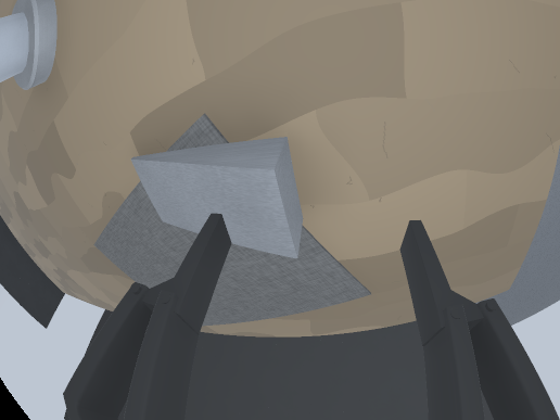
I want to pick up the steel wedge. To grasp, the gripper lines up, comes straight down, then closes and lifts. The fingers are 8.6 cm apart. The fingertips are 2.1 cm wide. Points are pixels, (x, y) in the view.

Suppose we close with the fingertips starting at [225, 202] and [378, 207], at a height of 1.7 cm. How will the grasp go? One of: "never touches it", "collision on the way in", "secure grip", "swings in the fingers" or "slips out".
collision on the way in
